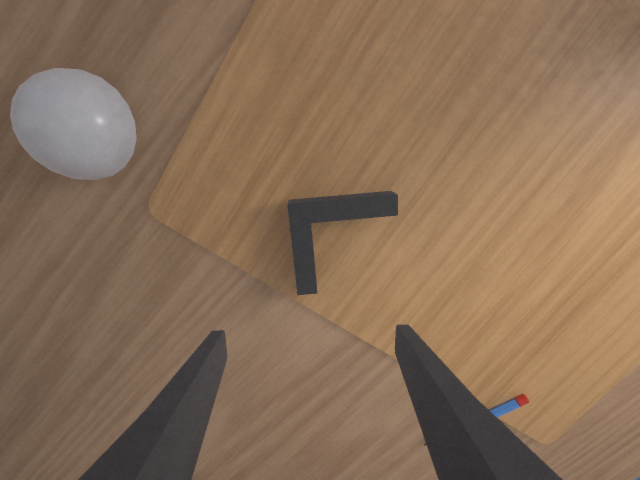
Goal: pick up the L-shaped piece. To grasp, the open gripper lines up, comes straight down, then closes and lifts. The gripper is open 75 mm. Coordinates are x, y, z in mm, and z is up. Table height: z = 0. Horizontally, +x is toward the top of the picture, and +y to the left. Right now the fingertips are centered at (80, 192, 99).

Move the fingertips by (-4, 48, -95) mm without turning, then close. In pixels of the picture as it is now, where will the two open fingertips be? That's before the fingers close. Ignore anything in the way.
(190, 271) and (294, 269)

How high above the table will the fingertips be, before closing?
4 mm

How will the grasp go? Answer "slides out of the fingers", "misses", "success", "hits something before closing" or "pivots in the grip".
hits something before closing

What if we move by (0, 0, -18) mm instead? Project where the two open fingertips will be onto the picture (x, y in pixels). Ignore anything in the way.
(234, 321) and (385, 317)

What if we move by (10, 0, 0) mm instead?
(224, 323) and (396, 317)

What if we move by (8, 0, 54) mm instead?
(175, 437) and (448, 425)

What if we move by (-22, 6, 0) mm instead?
(217, 385) and (379, 379)

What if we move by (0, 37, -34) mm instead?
(171, 307) and (311, 303)

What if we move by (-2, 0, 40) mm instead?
(196, 423) and (426, 413)

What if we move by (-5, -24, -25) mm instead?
(284, 321) and (426, 317)

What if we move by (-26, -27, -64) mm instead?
(293, 318) and (406, 315)
